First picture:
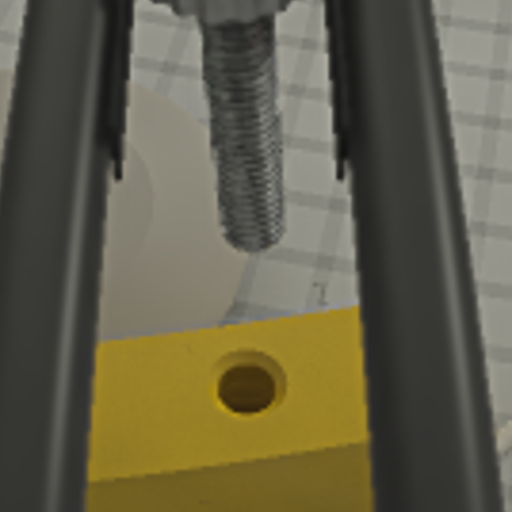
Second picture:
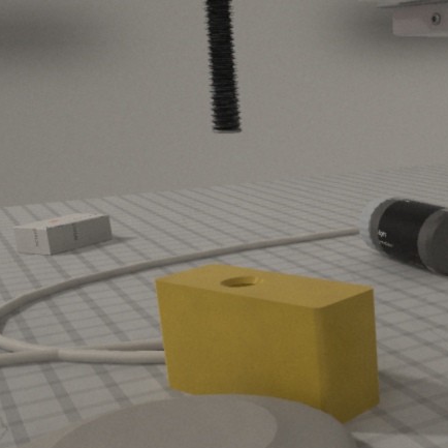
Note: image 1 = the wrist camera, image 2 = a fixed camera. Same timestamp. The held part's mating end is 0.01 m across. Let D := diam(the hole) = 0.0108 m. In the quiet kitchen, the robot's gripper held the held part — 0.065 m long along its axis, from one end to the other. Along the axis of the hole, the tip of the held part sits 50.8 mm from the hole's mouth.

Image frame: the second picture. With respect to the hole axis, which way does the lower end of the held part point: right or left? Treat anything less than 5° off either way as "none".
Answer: none
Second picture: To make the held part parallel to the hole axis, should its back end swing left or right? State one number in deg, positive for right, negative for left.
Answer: -2
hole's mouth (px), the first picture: [246, 383]
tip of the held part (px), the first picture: [253, 227]
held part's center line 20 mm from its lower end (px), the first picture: [246, 145]
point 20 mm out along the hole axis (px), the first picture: [247, 328]
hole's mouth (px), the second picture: [242, 281]
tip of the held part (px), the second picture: [227, 131]
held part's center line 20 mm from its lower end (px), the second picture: [222, 68]
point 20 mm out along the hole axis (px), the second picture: [236, 224]
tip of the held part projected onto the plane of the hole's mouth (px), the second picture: [242, 281]
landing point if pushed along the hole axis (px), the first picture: [249, 386]
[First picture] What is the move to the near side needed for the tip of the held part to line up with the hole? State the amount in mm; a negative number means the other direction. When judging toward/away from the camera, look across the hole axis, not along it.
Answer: -0.6
